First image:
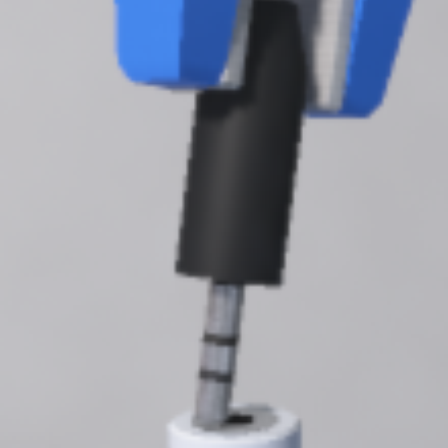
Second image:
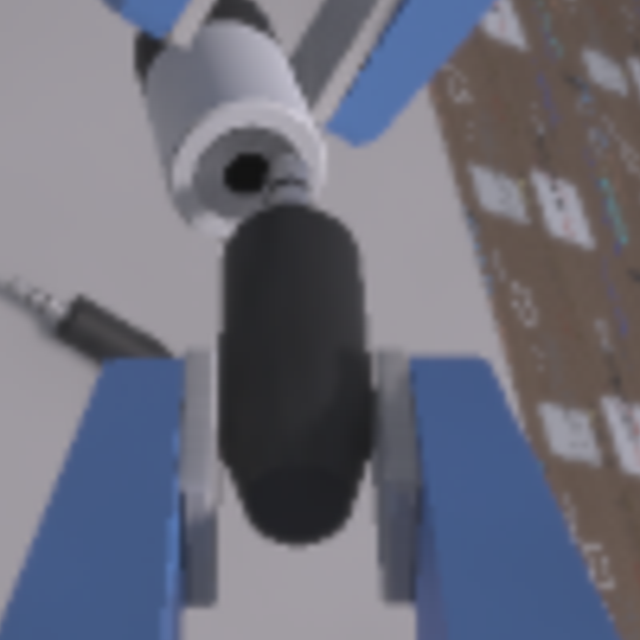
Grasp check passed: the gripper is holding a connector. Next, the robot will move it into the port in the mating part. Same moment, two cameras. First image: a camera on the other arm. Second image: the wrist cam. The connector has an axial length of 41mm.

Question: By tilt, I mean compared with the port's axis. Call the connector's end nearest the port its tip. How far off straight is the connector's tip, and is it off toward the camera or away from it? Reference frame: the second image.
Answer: 3°, away from the camera
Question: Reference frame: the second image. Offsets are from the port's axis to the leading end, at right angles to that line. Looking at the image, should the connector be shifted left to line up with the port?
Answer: Yes
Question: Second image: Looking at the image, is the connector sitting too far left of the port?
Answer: No
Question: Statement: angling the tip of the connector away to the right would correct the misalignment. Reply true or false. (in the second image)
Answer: false
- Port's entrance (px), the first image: (234, 420)
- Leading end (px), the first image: (210, 421)
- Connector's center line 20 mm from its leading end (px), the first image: (236, 217)
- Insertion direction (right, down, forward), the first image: [0.03, 0.94, 0.34]
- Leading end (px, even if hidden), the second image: (288, 170)
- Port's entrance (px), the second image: (247, 174)
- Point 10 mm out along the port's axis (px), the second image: (270, 239)
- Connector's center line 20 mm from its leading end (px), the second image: (292, 310)
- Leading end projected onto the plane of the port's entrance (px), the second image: (287, 166)
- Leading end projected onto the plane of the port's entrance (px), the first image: (210, 427)
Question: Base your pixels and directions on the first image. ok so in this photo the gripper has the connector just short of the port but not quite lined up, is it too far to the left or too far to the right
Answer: too far to the left
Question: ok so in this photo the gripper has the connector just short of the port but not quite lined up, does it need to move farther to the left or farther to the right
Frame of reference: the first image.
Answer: farther to the right
